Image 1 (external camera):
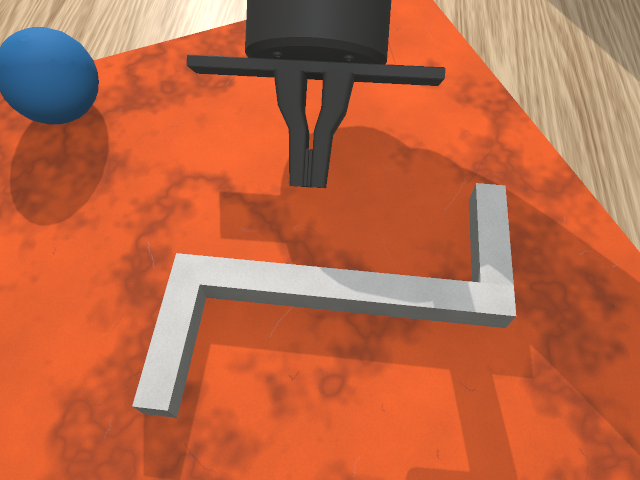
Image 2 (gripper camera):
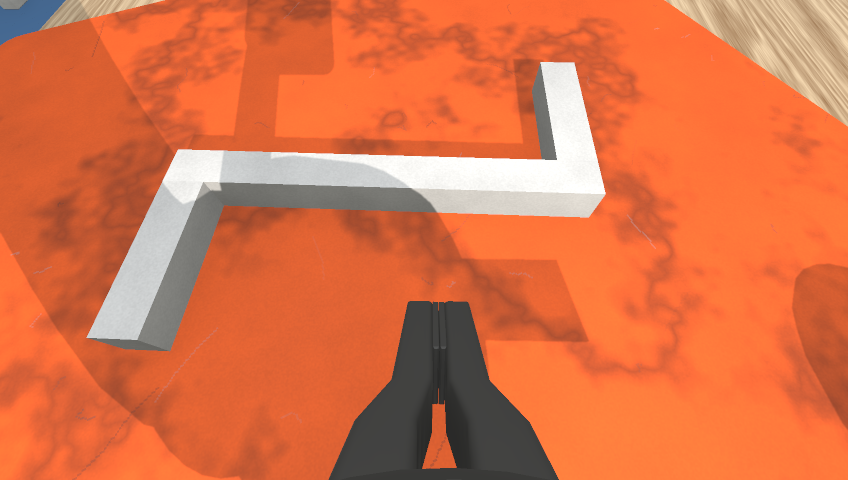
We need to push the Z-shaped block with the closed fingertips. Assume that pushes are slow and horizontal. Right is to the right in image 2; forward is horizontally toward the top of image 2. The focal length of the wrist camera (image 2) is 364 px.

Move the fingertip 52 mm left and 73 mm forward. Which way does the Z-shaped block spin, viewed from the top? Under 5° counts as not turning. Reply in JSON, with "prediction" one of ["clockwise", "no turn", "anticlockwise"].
{"prediction": "clockwise"}

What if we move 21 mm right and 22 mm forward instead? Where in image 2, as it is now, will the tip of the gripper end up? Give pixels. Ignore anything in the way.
[499, 262]

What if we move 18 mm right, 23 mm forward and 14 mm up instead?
[498, 238]

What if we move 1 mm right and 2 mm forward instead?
[441, 323]

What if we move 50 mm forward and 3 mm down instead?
[435, 198]
